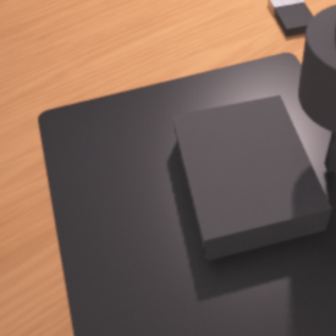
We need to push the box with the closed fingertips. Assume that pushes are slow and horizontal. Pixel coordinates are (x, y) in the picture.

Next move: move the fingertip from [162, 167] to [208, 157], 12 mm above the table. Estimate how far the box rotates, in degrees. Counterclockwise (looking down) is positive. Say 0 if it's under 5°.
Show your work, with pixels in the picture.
In the picture, it goes mostly right.
The center of mass is at [246, 171].
The push's line passes above the center of mass.
Pushing right, above the center of mass, turns it clockwise.
Answer: -13
